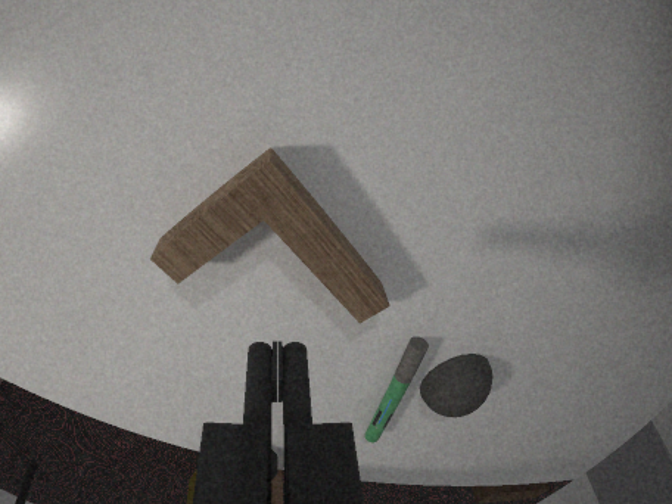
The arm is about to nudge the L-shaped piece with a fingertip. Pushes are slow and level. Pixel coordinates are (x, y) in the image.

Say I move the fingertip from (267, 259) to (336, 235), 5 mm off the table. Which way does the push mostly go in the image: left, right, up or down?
right

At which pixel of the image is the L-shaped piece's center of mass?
(279, 237)

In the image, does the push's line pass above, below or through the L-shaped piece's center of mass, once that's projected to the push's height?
Below it

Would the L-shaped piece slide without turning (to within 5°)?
No.
